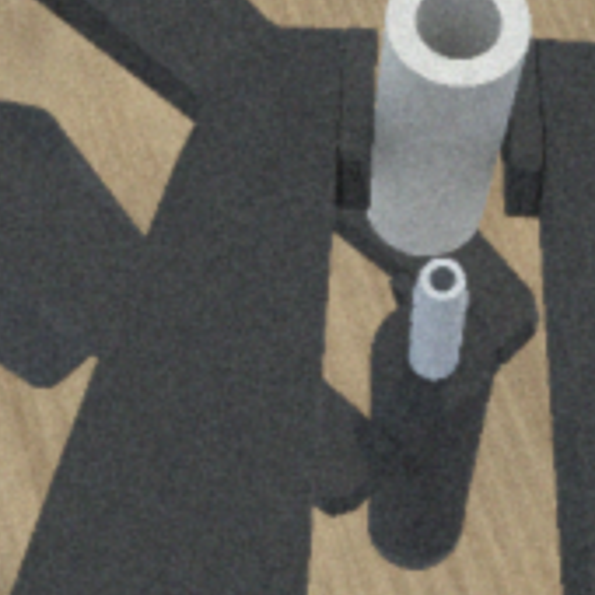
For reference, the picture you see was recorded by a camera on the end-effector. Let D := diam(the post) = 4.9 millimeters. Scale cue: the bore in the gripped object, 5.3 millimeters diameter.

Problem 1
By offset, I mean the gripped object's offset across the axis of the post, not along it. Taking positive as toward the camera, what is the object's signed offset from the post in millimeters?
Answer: +3 mm

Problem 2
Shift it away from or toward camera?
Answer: Away

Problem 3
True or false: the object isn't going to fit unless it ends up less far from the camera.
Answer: False

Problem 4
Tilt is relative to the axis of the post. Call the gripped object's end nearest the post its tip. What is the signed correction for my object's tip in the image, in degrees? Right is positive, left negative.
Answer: 2°

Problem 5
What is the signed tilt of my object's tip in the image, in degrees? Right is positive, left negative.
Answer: -2°

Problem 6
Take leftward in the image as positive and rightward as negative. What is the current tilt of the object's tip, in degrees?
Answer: 2°

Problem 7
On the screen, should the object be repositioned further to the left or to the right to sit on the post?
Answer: It should be repositioned further to the right.

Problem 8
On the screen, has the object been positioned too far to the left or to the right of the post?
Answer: It has been positioned too far to the left.
